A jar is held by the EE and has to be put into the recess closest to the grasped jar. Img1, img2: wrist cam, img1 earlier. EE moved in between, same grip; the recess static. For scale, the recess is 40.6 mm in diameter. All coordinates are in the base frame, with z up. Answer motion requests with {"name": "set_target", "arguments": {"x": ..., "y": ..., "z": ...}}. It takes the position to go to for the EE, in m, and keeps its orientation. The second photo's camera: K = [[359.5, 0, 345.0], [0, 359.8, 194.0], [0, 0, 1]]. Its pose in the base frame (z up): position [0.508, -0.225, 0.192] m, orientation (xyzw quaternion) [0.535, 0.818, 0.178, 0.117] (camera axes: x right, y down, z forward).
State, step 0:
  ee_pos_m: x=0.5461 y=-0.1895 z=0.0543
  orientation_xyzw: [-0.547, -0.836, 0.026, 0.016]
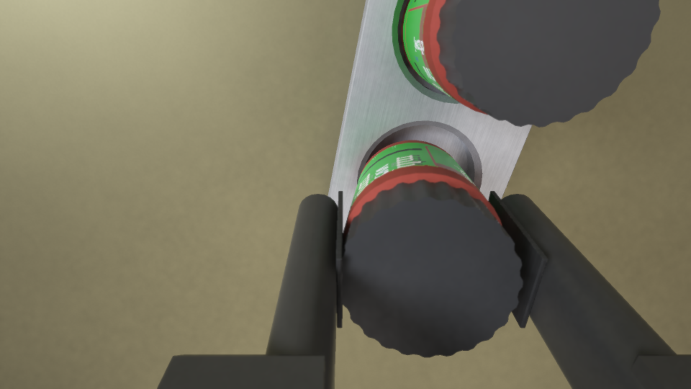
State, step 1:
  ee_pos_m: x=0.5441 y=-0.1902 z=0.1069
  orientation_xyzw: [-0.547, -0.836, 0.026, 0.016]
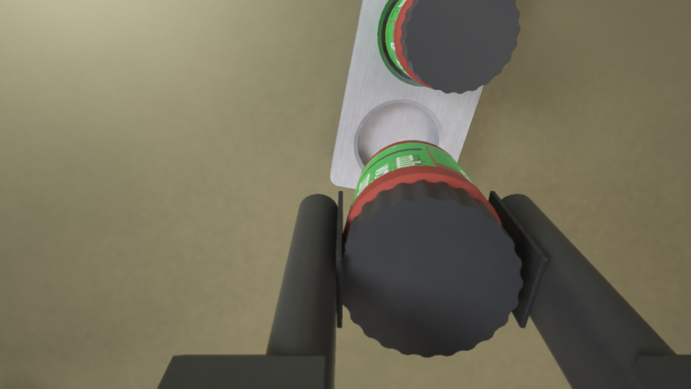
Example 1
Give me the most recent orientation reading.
[-0.547, -0.836, 0.026, 0.016]
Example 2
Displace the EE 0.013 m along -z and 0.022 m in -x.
{"name": "set_target", "arguments": {"x": 0.5221, "y": -0.1902, "z": 0.0939}}
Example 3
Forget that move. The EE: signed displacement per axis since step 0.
x=-0.0020 y=-0.0007 z=0.0526
